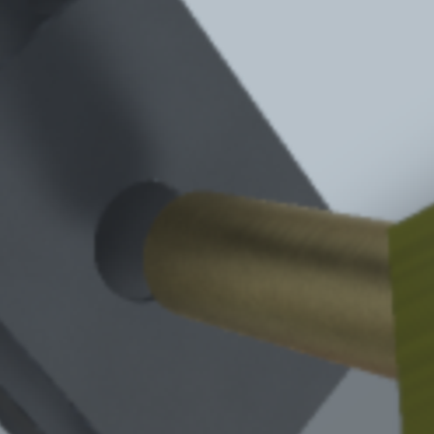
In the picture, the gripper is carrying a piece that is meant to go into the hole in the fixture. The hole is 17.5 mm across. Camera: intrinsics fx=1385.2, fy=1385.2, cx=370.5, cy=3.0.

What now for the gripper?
It's lined up and straight, so guide it straight in.
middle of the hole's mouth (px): (147, 241)
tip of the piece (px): (197, 253)
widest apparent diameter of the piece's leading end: 128 px
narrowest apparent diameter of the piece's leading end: 104 px
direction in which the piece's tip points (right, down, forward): [-0.64, 0.01, 0.77]
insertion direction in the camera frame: [-0.64, 0.01, 0.77]
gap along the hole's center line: 13 mm
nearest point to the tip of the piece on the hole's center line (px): (198, 253)
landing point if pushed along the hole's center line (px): (147, 241)
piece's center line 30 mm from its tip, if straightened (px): (332, 284)
